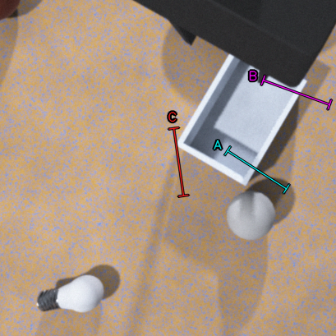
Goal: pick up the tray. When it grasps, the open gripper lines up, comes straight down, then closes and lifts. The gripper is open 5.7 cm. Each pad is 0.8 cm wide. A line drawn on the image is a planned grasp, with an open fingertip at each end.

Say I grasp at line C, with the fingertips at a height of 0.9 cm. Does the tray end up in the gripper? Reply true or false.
false
